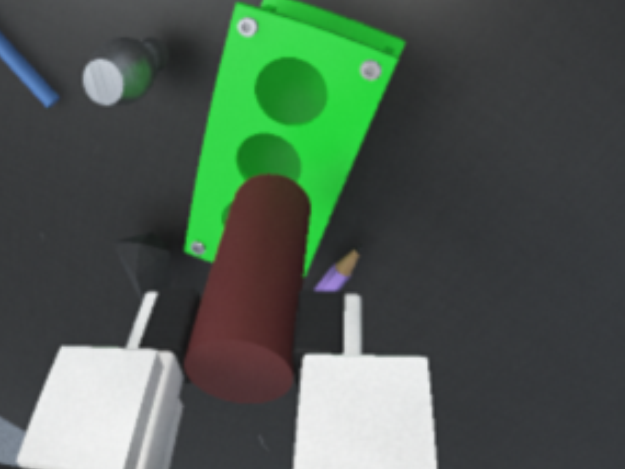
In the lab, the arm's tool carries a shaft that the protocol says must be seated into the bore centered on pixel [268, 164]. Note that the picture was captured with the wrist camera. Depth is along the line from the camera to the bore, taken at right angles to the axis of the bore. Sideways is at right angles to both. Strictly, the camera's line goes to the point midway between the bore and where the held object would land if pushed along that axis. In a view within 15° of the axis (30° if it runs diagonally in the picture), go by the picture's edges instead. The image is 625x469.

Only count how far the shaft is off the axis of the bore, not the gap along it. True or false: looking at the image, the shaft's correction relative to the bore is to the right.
False

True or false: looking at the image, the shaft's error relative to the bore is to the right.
True

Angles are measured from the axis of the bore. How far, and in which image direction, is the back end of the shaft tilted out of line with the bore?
11° to the right

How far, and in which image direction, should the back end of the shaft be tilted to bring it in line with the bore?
11° to the left

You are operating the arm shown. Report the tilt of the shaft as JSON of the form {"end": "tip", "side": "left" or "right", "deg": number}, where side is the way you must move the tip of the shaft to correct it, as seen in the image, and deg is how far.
{"end": "tip", "side": "right", "deg": 11}
